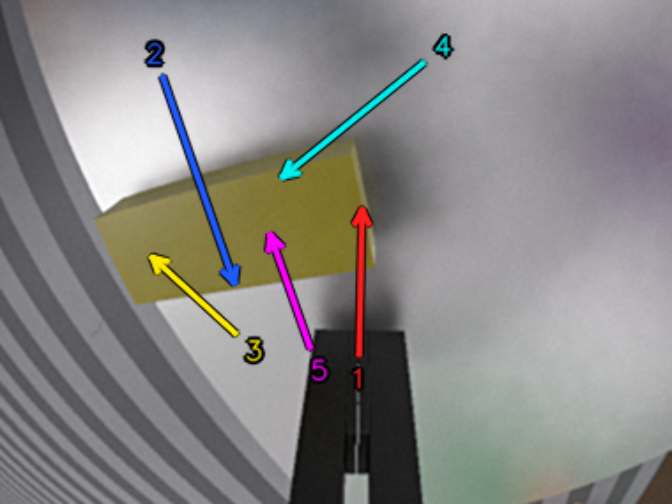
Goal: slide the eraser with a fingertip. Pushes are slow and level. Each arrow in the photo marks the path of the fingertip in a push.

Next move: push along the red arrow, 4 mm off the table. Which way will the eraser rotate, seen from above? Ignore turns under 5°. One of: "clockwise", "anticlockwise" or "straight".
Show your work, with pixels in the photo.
The push goes from (359, 354) to (362, 209).
In the photo, it goes mostly up.
The center of mass is at (230, 227).
The push's line passes right of the center of mass.
Pushing up, right of the center of mass, turns it counterclockwise.
Answer: anticlockwise
